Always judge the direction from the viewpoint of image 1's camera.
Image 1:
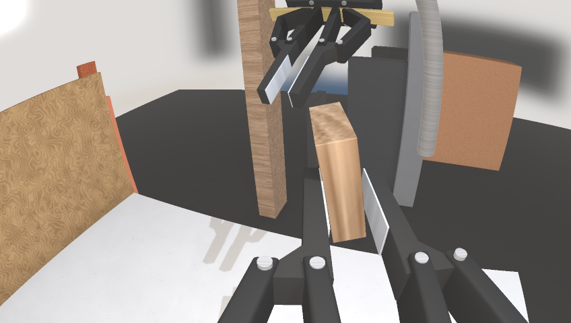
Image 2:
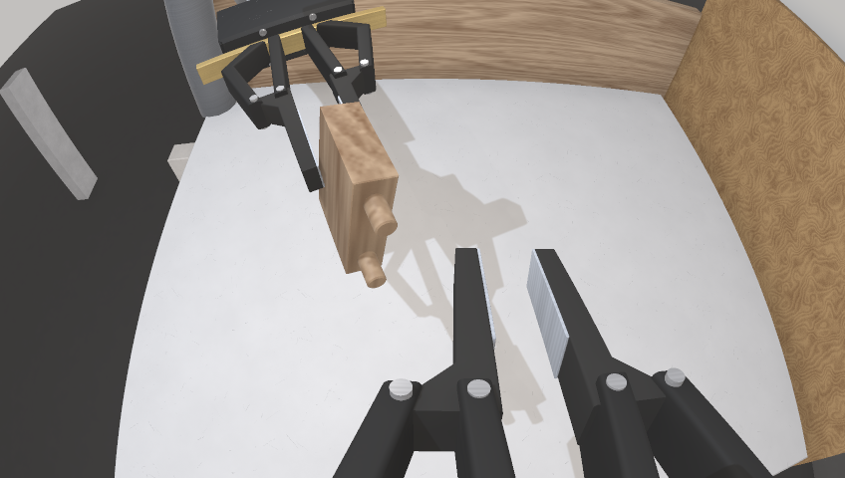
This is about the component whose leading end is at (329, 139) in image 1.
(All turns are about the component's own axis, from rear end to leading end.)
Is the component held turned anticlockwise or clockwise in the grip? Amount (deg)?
13 deg anticlockwise

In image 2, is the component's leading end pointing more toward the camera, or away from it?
toward
